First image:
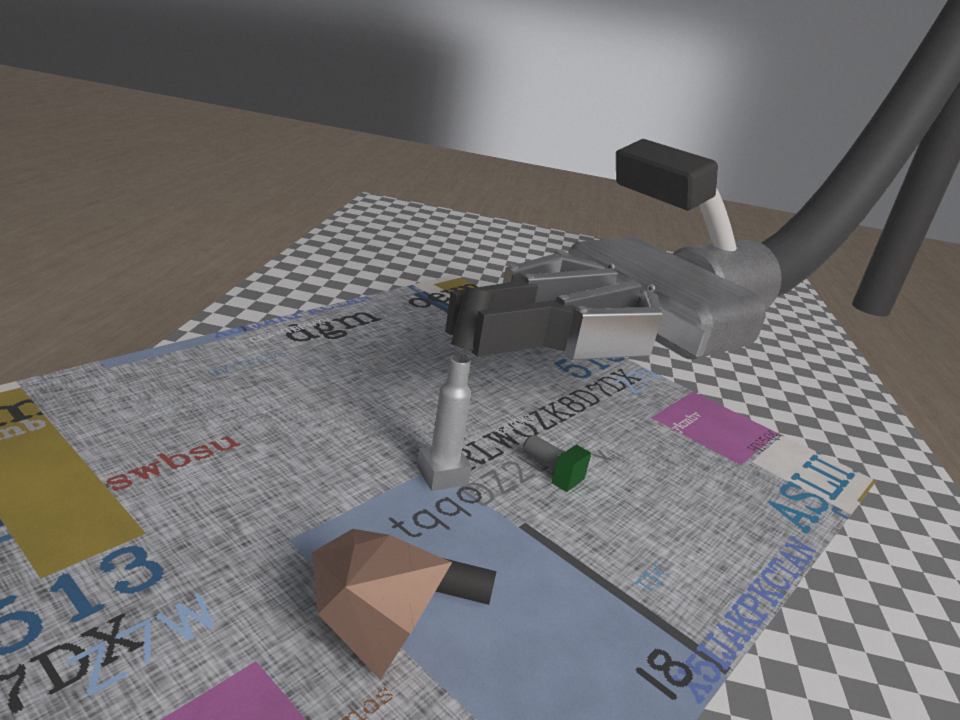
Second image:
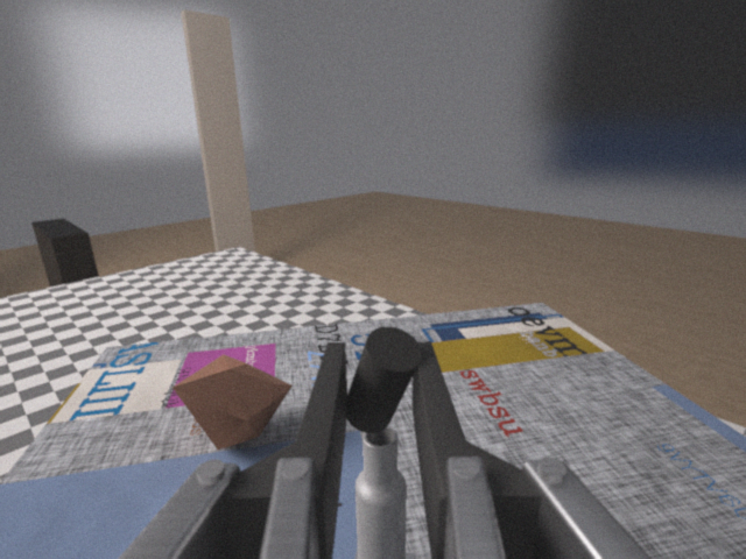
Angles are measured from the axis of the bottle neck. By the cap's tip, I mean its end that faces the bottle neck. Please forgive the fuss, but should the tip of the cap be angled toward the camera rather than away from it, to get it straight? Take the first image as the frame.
No

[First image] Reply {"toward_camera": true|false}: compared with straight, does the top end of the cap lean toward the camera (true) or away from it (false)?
{"toward_camera": false}

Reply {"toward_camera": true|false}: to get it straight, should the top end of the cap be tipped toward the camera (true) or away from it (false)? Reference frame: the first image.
{"toward_camera": true}

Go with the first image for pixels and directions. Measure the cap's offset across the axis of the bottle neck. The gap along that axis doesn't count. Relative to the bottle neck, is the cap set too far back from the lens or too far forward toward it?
Too far forward toward the lens, 3.6 mm.

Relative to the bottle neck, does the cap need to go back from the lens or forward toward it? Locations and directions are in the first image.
Back from the lens, 3.6 mm.

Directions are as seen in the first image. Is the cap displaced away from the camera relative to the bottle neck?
No

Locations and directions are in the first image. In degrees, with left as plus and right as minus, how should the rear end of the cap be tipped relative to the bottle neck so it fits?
+6°

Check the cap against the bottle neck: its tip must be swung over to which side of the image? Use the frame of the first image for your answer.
Right

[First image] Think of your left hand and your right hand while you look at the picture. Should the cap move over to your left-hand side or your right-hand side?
It should move over to the left-hand side.

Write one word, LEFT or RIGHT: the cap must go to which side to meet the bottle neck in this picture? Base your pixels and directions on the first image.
LEFT
